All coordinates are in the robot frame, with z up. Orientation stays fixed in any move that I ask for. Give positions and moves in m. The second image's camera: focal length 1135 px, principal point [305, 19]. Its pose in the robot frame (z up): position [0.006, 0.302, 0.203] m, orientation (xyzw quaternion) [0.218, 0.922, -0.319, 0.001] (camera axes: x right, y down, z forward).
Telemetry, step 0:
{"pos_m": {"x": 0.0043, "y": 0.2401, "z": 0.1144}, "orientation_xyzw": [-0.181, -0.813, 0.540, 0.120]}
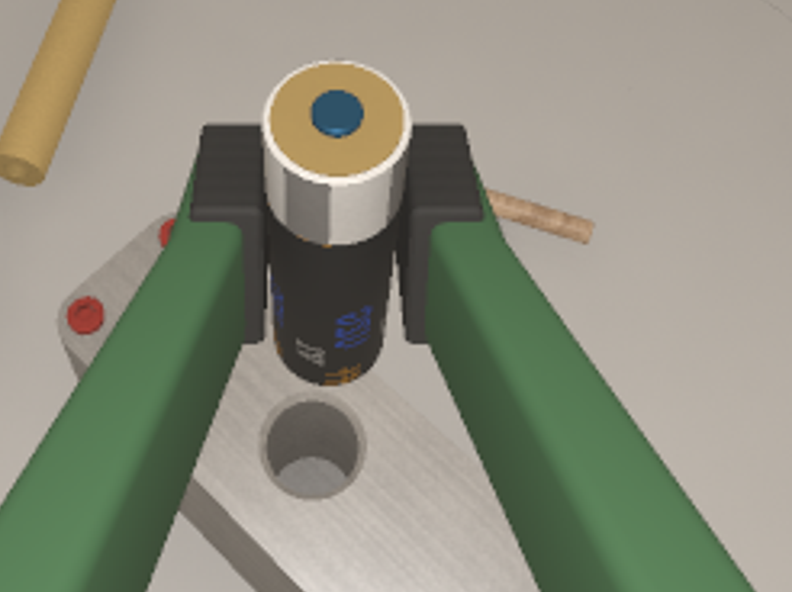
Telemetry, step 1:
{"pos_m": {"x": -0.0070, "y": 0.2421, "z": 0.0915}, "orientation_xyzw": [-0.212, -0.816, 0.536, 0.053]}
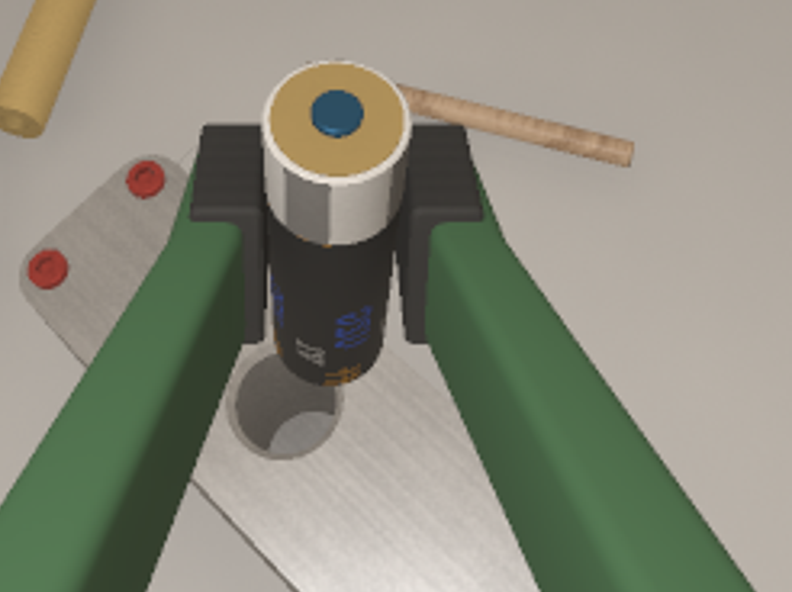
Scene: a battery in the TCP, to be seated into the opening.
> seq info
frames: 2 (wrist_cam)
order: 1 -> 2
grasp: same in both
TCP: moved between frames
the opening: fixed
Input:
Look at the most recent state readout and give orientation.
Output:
[-0.212, -0.816, 0.536, 0.053]
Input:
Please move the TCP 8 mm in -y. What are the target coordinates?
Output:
{"x": -0.0070, "y": 0.2341, "z": 0.0915}
